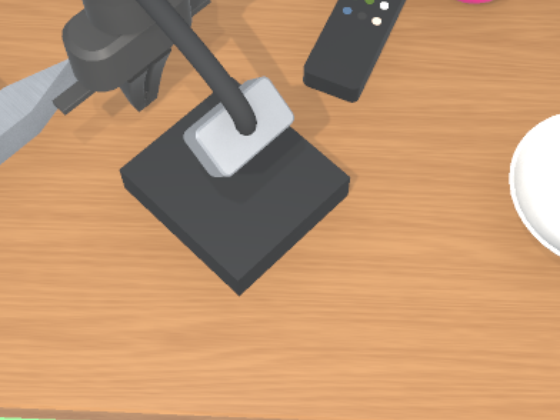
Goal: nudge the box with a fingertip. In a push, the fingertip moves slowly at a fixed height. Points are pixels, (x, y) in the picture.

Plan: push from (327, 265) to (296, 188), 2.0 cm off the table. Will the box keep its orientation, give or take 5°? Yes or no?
No
